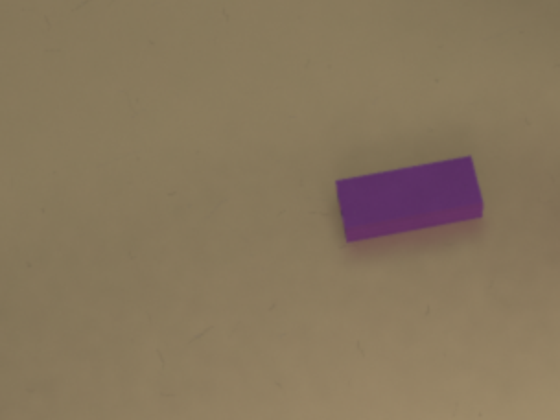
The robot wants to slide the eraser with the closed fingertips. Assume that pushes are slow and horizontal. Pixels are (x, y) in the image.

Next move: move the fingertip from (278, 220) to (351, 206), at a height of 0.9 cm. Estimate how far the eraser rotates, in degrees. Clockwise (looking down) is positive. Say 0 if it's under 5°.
0
